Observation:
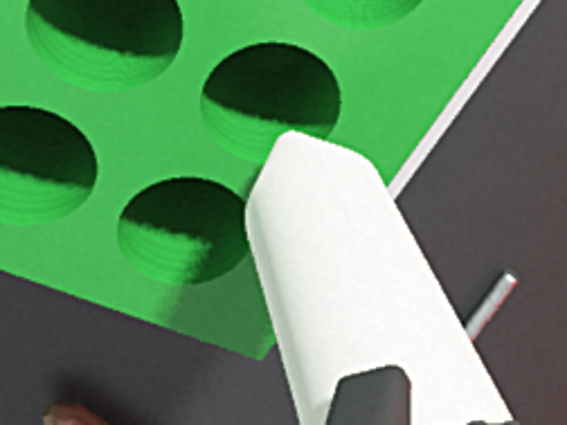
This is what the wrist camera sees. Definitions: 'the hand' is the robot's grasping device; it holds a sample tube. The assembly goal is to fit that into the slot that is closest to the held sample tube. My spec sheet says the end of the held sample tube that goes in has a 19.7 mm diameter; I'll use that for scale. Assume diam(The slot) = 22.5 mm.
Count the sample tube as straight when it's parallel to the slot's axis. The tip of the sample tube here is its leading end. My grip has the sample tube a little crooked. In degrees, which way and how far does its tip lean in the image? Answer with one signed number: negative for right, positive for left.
10°
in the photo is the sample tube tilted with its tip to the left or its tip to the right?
left
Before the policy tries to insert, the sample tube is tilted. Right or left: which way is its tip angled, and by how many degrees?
Left, 10 degrees
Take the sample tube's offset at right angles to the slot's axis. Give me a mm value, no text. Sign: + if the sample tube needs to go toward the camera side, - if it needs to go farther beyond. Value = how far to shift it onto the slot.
4
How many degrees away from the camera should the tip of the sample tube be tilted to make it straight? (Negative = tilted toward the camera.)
-2°
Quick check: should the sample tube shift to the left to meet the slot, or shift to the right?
It should shift to the left.
